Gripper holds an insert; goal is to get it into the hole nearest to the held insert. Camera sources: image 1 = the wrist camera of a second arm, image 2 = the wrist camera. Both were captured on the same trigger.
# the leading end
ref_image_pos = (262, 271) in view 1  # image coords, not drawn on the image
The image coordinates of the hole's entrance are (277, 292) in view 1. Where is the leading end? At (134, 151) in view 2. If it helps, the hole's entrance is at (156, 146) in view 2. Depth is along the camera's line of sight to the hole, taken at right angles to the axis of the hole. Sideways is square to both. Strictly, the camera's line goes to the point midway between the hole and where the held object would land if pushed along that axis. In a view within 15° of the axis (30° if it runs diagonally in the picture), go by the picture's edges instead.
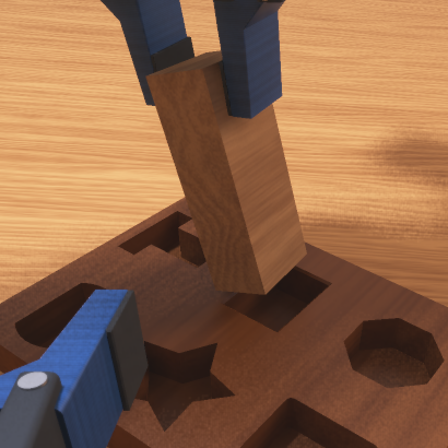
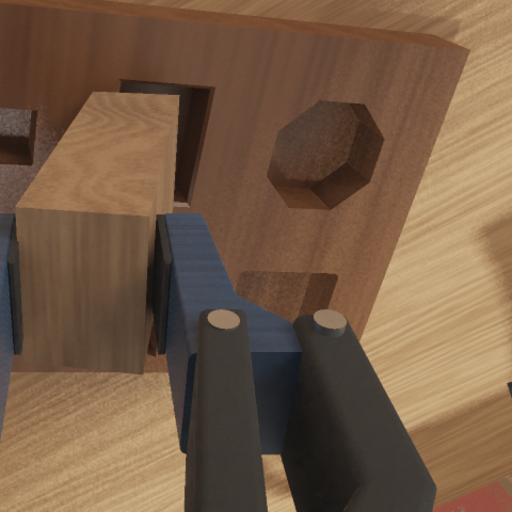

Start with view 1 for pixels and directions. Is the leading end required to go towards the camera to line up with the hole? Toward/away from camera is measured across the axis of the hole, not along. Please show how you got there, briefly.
View 1: leading end at (262, 271), hole at (277, 292)
View 2: leading end at (134, 151), hole at (156, 146)
Let g be the gap along the axis, d the offset away from view 1's camera, and s the offset to the right in view 1
s ≈ -6.1 mm
In view 1 it looks 8.1 mm out along the axis: 0.77 g + 0.64 d + 0.01 s = 8.1
In view 2 it looks -2.1 mm out along the axis: 0.43 g - 0.9 d + 0.04 s = -2.1
Solving: g = 6.4 mm, d = 5.1 mm
Final answer: yes

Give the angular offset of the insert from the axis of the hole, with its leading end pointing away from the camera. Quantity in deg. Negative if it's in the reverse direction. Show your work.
If it were straight, the insert would be seen about 52° from end-on
It's seen about 65° from end-on
Its back end leans 65 - 52 = 13° away from the camera, so its leading end points towards the camera
Final answer: -13

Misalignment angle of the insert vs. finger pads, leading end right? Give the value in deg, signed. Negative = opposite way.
+10

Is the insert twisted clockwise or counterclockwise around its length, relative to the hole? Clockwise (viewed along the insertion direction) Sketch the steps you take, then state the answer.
Across its leading end, its midline runs from (238, 269) to (287, 273)
Matched to the hole, that would run from (241, 268) to (285, 275)
So it's rolled about 7° counterclockwise
Final answer: counterclockwise

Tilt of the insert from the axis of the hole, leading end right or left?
right

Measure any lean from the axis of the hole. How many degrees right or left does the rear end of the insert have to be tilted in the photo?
15° right.
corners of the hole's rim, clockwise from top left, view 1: (223, 302), (278, 259), (328, 283), (276, 330)
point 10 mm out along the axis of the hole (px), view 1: (278, 272)
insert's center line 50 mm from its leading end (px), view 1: (228, 147)
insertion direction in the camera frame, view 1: [-0.07, 0.73, 0.68]
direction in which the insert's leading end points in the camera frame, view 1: [0.19, 0.83, 0.52]
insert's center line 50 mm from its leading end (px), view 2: (106, 227)
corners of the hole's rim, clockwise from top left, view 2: (121, 82), (211, 90), (187, 204), (104, 200)
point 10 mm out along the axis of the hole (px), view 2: (164, 160)
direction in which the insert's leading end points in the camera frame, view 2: [0.17, -0.45, 0.87]
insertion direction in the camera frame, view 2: [-0.15, -0.50, 0.85]
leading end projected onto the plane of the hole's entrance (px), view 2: (129, 143)
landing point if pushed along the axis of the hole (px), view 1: (262, 284)

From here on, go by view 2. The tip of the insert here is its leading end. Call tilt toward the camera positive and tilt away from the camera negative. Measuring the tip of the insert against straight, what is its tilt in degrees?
-12°

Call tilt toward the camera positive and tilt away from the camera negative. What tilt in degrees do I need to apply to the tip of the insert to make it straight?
+12°
